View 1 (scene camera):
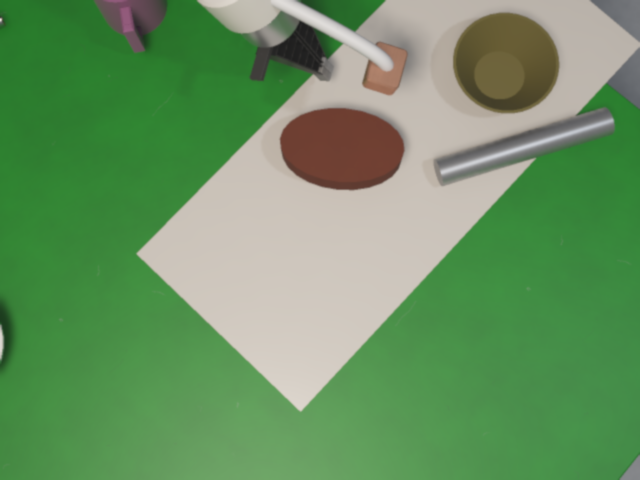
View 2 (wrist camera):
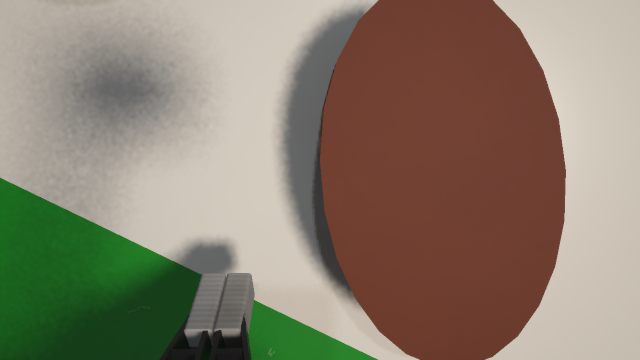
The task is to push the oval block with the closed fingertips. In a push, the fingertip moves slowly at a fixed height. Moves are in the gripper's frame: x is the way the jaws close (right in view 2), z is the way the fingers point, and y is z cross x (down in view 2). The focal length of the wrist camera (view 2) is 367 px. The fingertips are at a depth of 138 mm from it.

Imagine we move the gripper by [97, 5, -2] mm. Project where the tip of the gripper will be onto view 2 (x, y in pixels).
[484, 293]

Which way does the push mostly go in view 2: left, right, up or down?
right

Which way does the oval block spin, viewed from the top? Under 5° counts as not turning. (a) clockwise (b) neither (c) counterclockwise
c
